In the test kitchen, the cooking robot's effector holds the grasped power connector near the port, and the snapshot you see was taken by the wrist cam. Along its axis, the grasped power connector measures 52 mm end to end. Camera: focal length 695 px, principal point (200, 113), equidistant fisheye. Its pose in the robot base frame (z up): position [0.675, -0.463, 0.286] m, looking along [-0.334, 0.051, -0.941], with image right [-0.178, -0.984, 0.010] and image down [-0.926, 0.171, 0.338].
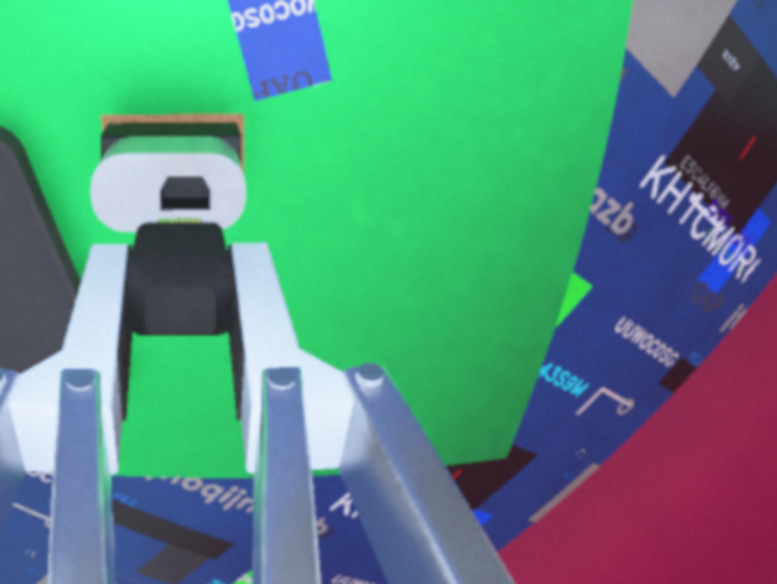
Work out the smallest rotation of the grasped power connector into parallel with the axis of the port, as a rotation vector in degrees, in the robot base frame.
[-2, -2, 0]
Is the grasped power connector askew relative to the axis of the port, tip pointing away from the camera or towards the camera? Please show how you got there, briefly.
If it were straight, the grasped power connector would be seen about 19° from end-on
It's seen about 16° from end-on
Its tail end leans 19 - 16 = 3° towards the camera, so its tip points away from the camera
Answer: away
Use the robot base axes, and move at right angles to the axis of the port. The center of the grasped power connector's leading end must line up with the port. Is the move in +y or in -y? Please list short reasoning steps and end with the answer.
Move right ≈ 1.0 mm, along [-0.23, -0.97, 0.01]
Move away from the camera ≈ 0.3 mm, along [-0.95, 0.23, 0.19]
y: 1.0 × -0.97 + 0.3 × 0.23 = -0.9 mm
Answer: -y
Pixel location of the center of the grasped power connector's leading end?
(179, 236)
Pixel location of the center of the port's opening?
(185, 193)
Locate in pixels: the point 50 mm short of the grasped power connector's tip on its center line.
(180, 308)
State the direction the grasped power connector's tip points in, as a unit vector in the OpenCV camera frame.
[-0.03, -0.11, 0.99]
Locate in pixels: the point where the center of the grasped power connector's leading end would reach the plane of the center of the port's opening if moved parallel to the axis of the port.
(182, 192)
